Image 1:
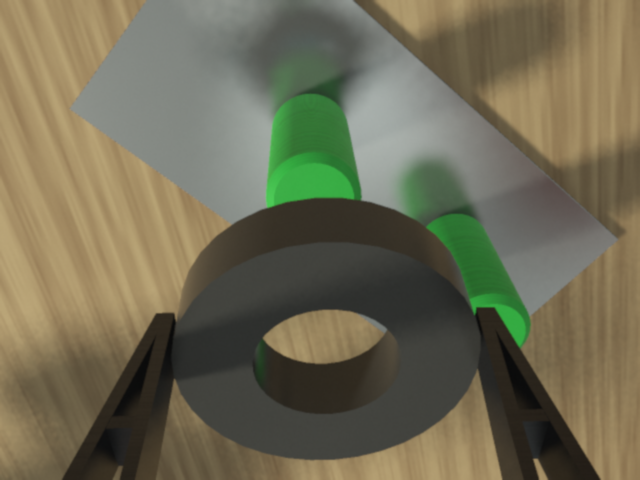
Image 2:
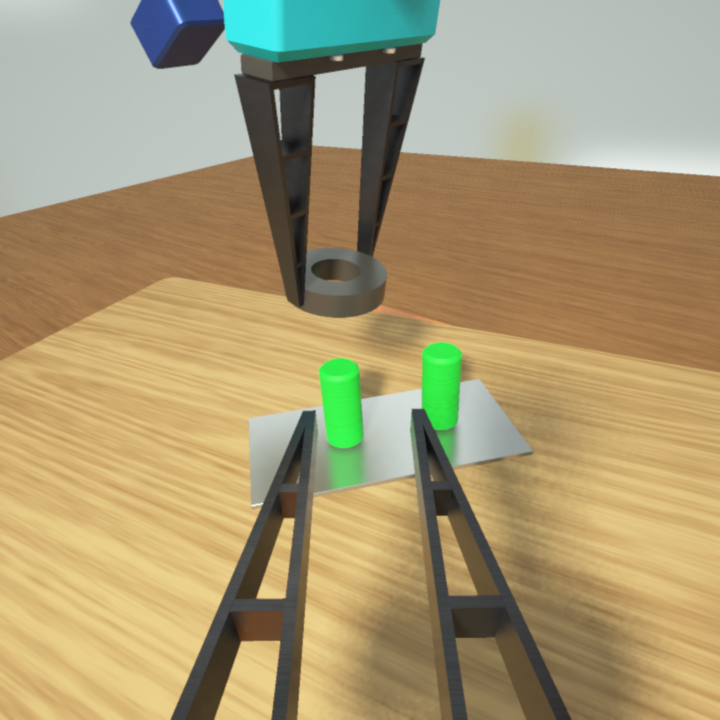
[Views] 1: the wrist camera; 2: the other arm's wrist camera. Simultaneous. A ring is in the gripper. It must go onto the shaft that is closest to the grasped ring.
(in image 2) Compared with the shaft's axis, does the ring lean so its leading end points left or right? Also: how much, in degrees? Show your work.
Leading end at (334, 291)
10 mm back along its center line: (335, 274)
If it were straight, that would be at (333, 273)
The difference has a component of 2.4 px right
At about 1.95 px/mm, that's 2.4 / 1.95 = 1.2 mm
Its rear end leans asin(1.2 / 10) = 7° that way, so its leading end points left
Answer: 7° left
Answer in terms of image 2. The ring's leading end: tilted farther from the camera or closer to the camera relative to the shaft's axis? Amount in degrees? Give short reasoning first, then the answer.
If it were straight, the ring would be seen about 66° from end-on
It's seen about 61° from end-on
Its rear end leans 66 - 61 = 5° closer to the camera, so its leading end points farther from the camera
Answer: 5° farther
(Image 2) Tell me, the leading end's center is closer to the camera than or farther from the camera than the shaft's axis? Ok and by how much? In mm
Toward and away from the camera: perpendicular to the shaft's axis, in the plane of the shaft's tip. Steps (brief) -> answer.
Image 2: leading end at (334, 291), shaft at (338, 366)
Image 1: leading end at (323, 315), shaft at (314, 200)
Let g be the gap along the axis, d the offset away from image 2's camera, and s the offset to the right in image 2
s ≈ 1.7 mm
In image 2 it looks 39.5 mm out along the axis: 0.84 g + 0.54 d = 39.5
In image 1 it looks 21.2 mm out along the axis: 0.42 g - 0.58 d + 0.7 s = 21.2
Solving: g = 47.2 mm, d = -0.3 mm
Answer: 0.3 mm closer
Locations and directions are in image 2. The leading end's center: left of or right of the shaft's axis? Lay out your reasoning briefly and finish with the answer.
Leading end at (334, 291), shaft at (338, 366)
Gap along the axis ≈ 47.2 mm
Pushed straight on, it lands at (341, 367)
Its miss has a component of 2.9 px right
Scale that way ≈ 1.74 px/mm
Offset = 2.9 / 1.74 = 1.7 mm
Answer: right
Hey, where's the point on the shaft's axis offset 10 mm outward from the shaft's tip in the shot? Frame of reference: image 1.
(315, 218)
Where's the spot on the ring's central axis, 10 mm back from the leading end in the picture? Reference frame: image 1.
(326, 354)
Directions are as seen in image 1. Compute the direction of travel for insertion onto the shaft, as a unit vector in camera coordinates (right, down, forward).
[-0.03, -0.46, 0.88]
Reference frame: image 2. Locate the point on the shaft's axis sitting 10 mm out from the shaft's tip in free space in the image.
(337, 352)
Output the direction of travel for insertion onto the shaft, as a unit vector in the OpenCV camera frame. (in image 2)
[0.06, 0.85, 0.53]
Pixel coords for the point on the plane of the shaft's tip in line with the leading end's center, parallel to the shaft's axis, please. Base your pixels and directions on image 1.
(316, 206)
